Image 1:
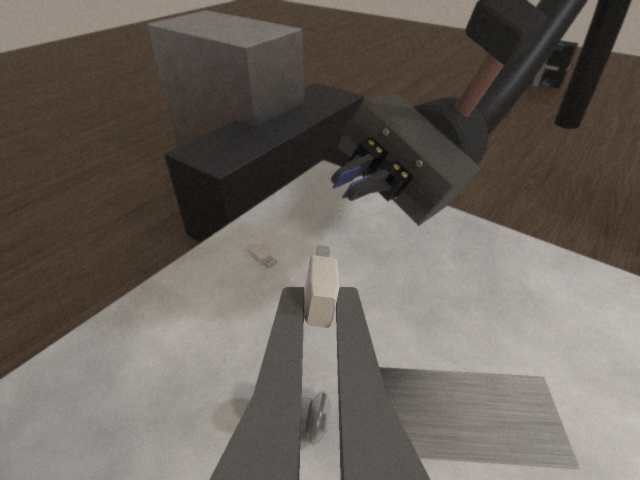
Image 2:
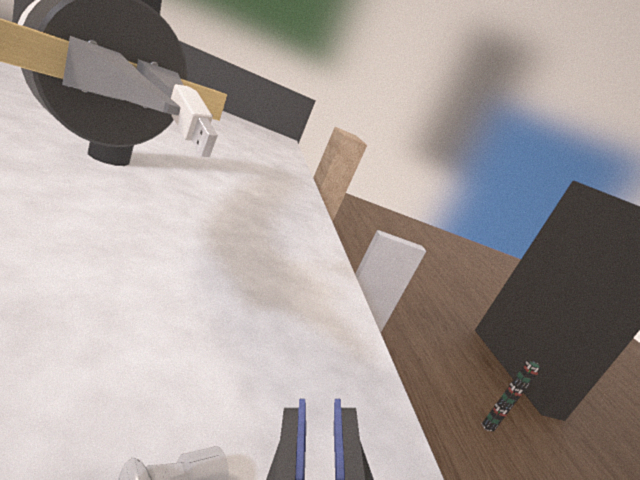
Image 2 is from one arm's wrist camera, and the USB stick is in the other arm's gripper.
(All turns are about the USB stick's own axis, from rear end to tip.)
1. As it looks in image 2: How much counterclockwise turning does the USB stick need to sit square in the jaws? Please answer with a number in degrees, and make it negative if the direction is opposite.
-9

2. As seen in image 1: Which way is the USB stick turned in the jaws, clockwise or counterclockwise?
clockwise

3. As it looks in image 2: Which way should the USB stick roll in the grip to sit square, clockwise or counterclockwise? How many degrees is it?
9° clockwise

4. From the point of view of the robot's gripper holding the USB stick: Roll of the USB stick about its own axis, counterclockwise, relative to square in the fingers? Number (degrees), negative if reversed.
-9
